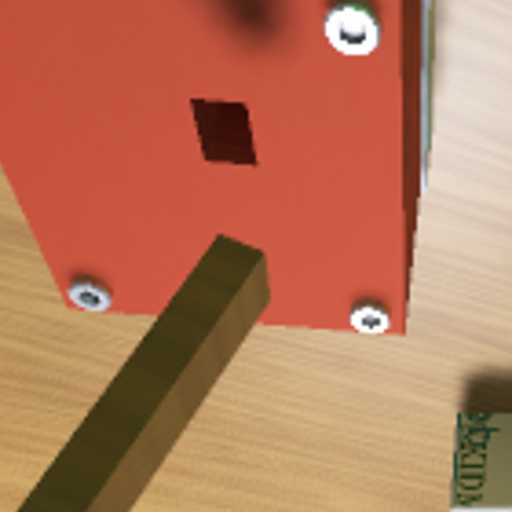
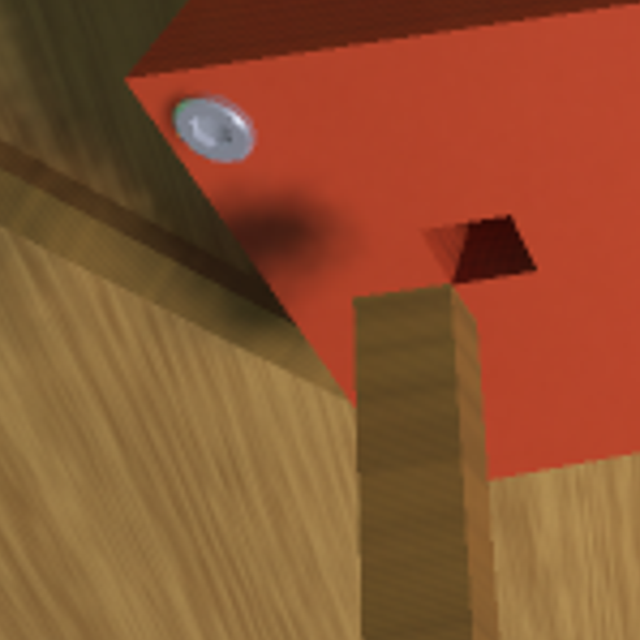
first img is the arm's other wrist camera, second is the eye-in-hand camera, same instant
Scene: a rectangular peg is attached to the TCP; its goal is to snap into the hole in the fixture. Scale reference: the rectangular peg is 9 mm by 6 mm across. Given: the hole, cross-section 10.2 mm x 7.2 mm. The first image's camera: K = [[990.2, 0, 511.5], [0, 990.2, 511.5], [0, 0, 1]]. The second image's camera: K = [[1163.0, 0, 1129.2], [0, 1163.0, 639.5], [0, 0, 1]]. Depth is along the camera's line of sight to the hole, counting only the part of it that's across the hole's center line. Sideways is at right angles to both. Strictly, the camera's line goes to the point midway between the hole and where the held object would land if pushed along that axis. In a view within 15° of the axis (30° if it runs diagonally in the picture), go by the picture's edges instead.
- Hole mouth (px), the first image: (224, 133)
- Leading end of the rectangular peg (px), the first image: (246, 267)
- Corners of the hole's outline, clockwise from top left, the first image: (189, 98), (246, 103), (257, 165), (204, 161)
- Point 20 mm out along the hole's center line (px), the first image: (196, 245)
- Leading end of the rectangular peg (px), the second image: (416, 310)
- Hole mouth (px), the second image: (480, 251)
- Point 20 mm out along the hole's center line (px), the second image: (453, 347)
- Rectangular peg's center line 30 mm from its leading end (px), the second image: (429, 571)
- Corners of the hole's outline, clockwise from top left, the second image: (419, 230), (510, 215), (538, 271), (451, 285)
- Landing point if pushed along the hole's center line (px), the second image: (452, 199)
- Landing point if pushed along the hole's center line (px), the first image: (274, 137)

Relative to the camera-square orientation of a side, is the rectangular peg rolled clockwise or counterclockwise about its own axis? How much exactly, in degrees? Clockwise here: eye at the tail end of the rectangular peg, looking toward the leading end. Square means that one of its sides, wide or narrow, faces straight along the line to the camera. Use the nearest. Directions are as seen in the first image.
Counterclockwise, 25 degrees

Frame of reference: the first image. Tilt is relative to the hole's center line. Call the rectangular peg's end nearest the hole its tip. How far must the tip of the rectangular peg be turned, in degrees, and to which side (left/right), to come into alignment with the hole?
18 degrees, left

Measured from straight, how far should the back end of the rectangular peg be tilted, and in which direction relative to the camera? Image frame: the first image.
8°, toward the camera

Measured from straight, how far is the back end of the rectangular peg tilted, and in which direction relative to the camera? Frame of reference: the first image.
8°, away from the camera

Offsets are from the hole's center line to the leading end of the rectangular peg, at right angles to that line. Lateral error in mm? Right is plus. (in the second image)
-4.0 mm
